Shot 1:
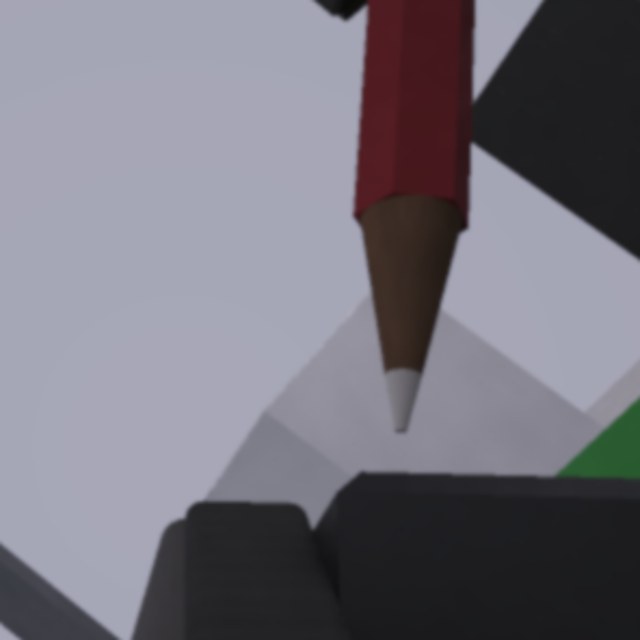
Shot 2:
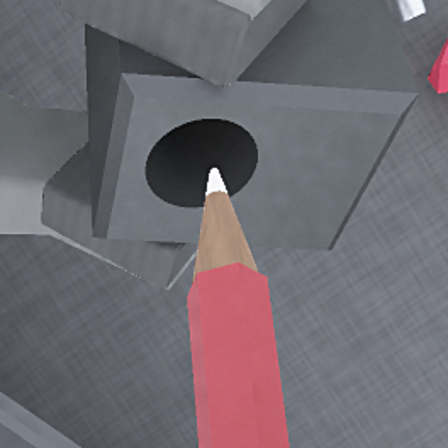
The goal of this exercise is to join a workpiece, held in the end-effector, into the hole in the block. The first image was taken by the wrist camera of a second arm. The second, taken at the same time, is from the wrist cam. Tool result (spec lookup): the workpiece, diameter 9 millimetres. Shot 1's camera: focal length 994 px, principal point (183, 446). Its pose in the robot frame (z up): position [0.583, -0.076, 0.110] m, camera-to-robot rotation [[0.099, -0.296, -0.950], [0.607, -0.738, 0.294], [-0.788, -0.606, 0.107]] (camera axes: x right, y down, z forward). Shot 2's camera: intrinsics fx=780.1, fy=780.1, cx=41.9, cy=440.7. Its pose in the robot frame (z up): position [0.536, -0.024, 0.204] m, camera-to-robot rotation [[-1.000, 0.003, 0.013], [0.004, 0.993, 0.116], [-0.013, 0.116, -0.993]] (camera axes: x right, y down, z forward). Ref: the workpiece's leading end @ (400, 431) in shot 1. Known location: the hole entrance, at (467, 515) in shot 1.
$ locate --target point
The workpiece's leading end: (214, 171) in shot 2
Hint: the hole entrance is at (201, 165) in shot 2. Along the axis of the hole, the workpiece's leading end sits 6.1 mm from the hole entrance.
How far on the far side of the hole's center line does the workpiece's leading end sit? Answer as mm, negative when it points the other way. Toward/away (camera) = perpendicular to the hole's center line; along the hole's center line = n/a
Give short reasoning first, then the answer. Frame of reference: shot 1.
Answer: Shot 1: leading end at (400, 431), hole at (467, 515)
Shot 2: leading end at (214, 171), hole at (201, 165)
Let g be the gap along the axis, d the offset away from shot 1's camera, and s the offset to the right in shot 1
s ≈ -4.3 mm
In shot 1 it looks 6.2 mm out along the axis: 0.97 g - 0.23 d - 0.01 s = 6.2
In shot 2 it looks 1.4 mm across the axis (right is positive): 0.82 d - 0.58 s = 1.4
Solving: g = 6.0 mm, d = -1.3 mm
Final answer: -1.3
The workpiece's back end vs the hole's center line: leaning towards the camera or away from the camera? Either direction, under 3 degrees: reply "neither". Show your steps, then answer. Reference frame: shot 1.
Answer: Leading end at (400, 431)
30 mm back along its center line: (417, 80)
If it were straight, that would be at (384, 78)
The difference has a component of 5.5 px away from the camera
At about 7.89 px/mm, that's 5.5 / 7.89 = 0.7 mm
Its back end leans asin(0.7 / 30) = 1° that way, so its leading end points towards the camera
Final answer: neither
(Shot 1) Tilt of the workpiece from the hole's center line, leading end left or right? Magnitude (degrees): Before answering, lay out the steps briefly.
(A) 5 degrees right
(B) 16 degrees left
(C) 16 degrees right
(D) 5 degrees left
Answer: Leading end at (400, 431)
30 mm back along its center line: (417, 80)
If it were straight, that would be at (384, 78)
The difference has a component of 33.3 px right
At about 12.73 px/mm, that's 33.3 / 12.73 = 2.6 mm
Its back end leans asin(2.6 / 30) = 5° that way, so its leading end points left
Final answer: D
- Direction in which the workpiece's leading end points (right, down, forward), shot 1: [-0.11, 0.95, -0.30]
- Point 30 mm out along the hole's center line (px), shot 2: (227, 353)
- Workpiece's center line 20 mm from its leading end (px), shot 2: (228, 309)
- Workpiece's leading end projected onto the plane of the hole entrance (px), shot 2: (208, 137)
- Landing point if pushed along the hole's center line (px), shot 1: (404, 513)
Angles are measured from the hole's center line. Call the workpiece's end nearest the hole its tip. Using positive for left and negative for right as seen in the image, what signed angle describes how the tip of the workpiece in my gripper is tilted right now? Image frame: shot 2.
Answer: -2°
